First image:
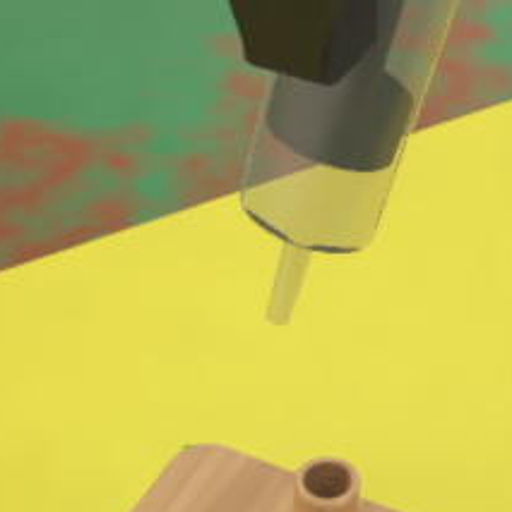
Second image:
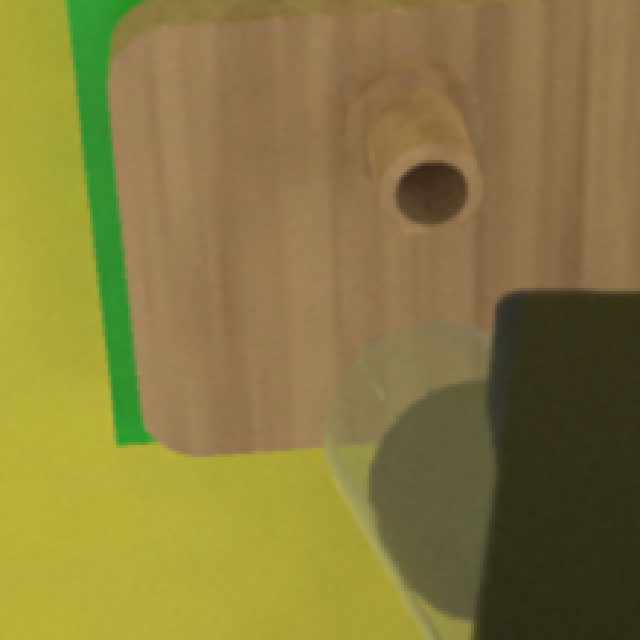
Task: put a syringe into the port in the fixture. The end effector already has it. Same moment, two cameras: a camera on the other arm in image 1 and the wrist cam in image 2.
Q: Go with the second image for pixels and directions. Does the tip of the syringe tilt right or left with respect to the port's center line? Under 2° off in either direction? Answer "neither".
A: left
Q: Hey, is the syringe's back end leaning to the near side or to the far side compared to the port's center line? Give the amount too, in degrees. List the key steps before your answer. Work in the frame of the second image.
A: Tip at (377, 356)
20 mm back along its center line: (454, 459)
If it were straight, that would be at (408, 521)
The difference has a component of 42.8 px to the near side
At about 11.01 px/mm, that's 42.8 / 11.01 = 3.9 mm
Its back end leans asin(3.9 / 20) = 11° that way, so its tip points to the far side
So: near side, 11°
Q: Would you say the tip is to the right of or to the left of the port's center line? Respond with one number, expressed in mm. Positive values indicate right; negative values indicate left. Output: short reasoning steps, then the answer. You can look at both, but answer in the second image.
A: Tip at (377, 356), port at (431, 193)
Gap along the axis ≈ 25.8 mm
Pushed straight in, it lands at (346, 196)
Its miss has a component of 83.3 px left
Scale that way ≈ 10.52 px/mm
Offset = 83.3 / 10.52 = 7.9 mm
So: -7.9
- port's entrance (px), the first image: (327, 480)
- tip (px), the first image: (277, 318)
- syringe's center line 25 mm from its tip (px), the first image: (335, 122)
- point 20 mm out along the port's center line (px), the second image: (465, 312)
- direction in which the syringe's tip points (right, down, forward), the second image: [-0.20, -0.21, 0.96]
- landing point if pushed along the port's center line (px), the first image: (278, 459)
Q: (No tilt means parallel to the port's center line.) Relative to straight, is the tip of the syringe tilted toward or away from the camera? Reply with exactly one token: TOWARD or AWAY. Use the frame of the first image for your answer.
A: TOWARD
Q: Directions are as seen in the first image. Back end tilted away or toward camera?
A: away
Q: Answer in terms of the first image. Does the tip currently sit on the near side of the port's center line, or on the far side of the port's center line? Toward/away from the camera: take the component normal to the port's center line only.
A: far side
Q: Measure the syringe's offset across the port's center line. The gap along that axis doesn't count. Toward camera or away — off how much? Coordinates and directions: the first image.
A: 3.8 mm away from the camera.
